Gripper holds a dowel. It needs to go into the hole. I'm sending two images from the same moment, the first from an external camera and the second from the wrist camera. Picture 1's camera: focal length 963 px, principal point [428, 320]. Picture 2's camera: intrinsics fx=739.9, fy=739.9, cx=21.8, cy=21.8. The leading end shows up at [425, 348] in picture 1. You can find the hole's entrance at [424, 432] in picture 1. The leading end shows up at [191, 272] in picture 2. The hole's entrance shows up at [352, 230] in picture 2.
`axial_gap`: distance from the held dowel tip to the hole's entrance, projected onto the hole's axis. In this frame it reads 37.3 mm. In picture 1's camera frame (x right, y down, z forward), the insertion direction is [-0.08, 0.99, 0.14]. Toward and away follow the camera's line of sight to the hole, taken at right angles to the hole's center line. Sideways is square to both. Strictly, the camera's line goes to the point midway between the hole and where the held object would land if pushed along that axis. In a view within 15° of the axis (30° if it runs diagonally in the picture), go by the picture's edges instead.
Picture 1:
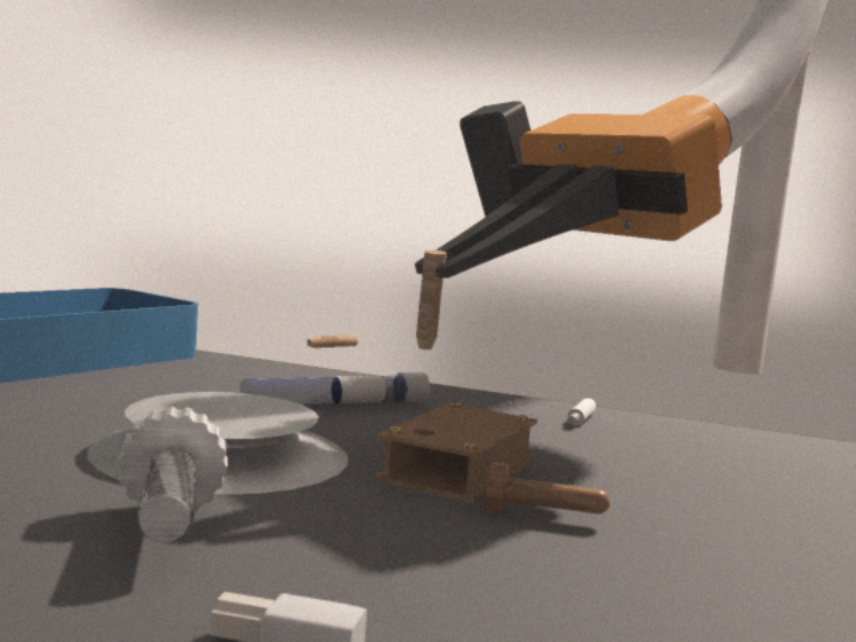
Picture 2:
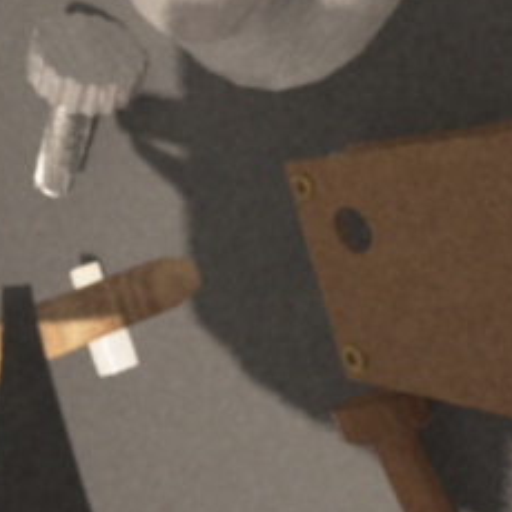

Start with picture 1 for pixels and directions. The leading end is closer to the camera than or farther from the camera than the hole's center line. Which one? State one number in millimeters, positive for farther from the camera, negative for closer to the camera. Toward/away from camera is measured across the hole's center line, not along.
-2.1

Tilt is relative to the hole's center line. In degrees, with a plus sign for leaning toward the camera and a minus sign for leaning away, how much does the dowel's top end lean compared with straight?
+6°

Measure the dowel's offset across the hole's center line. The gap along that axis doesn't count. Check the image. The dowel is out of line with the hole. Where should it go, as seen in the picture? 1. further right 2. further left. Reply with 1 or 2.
1

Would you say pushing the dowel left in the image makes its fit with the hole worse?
Yes

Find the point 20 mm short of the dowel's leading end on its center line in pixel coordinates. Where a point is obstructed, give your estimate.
[430, 302]

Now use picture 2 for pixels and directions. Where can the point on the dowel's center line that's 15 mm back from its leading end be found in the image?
[120, 300]

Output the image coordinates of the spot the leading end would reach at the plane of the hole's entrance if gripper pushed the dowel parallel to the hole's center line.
[338, 223]

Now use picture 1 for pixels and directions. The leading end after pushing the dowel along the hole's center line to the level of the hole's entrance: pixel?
[418, 433]

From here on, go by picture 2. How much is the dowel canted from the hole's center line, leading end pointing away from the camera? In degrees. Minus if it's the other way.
-6
